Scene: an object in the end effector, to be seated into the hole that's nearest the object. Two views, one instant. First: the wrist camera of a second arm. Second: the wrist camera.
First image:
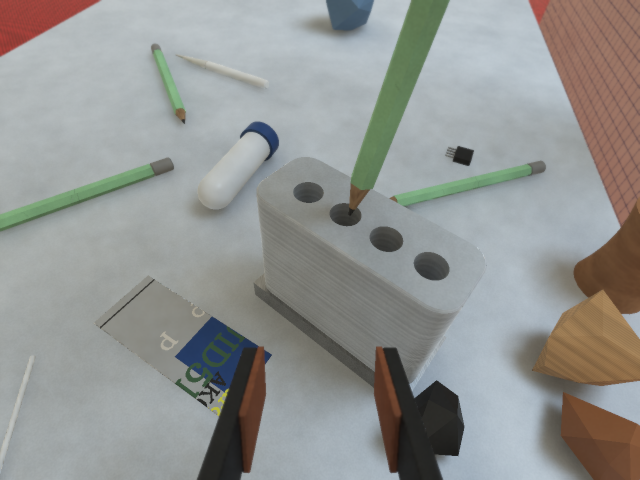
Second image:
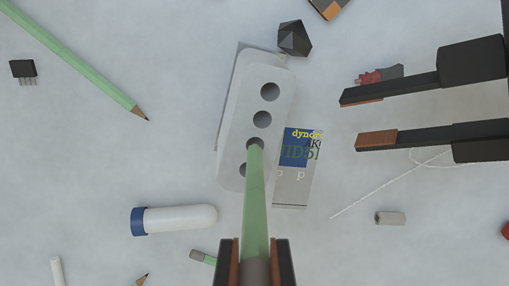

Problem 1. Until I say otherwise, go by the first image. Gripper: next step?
Tilt the object's tail end 9° to the left and 3° nearer to the camera, pivoting on its leading end. Move the object 1.5 mm to the left. Then slide it straight in.
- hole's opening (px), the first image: (345, 214)
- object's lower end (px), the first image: (349, 214)
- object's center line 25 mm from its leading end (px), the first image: (370, 158)
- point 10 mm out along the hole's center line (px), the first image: (348, 193)
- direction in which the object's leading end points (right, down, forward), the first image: [-0.20, 0.65, 0.73]
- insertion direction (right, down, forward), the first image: [-0.05, 0.65, 0.76]
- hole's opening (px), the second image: (255, 145)
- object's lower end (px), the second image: (254, 143)
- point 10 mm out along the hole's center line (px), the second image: (256, 152)
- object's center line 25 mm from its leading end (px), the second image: (254, 156)
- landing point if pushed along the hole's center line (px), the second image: (254, 143)
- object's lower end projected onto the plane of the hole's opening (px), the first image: (349, 215)
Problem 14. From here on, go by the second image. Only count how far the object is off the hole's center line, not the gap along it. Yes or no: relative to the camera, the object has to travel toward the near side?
No
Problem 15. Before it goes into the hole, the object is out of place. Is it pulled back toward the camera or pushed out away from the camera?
Pulled back
